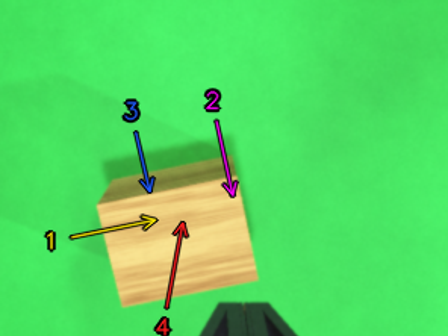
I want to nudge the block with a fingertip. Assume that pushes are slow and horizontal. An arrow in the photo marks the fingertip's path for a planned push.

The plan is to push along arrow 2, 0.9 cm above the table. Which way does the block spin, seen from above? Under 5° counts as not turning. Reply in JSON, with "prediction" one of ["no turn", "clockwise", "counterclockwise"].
{"prediction": "clockwise"}
